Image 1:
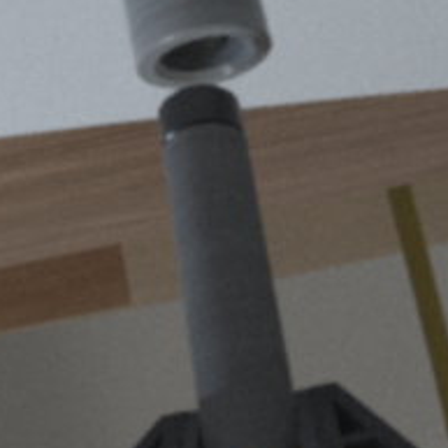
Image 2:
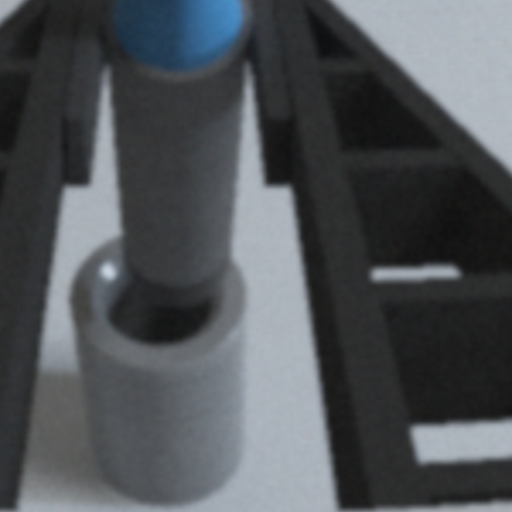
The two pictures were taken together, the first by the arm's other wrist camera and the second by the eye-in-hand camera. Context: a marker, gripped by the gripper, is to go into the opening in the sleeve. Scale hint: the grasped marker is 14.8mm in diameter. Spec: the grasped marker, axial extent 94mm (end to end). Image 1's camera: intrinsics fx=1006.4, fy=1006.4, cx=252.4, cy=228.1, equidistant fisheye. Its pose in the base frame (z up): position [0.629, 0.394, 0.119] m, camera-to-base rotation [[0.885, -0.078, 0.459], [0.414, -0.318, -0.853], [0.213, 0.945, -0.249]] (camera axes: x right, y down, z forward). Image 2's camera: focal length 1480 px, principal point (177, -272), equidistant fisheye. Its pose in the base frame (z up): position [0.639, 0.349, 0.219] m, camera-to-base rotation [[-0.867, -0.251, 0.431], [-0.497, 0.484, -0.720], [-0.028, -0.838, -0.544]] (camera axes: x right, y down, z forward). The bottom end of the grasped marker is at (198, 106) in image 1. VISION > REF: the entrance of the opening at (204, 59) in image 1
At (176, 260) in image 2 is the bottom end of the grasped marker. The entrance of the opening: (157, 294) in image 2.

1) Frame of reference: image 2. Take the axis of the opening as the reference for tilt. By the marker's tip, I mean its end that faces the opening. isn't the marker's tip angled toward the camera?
no

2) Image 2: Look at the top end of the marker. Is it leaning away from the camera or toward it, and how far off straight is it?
Toward the camera, 15 degrees

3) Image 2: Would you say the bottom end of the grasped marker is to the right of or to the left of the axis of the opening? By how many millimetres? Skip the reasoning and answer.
2.9 mm right

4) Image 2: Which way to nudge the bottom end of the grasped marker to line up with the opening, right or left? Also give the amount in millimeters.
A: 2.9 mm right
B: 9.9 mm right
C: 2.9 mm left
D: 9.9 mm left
C

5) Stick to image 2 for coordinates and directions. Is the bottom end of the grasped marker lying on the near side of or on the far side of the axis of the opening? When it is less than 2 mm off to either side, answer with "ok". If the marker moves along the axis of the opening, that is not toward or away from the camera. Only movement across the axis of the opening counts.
ok
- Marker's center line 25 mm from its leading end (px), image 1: (217, 226)
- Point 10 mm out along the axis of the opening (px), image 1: (215, 109)
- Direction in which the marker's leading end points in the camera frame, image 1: [-0.16, -0.86, 0.49]
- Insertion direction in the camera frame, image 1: [-0.21, -0.94, 0.25]
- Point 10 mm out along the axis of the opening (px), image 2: (155, 253)
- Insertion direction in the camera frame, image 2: [0.03, 0.84, 0.54]
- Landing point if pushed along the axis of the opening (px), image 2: (178, 296)
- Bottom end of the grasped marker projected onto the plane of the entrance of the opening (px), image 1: (188, 62)
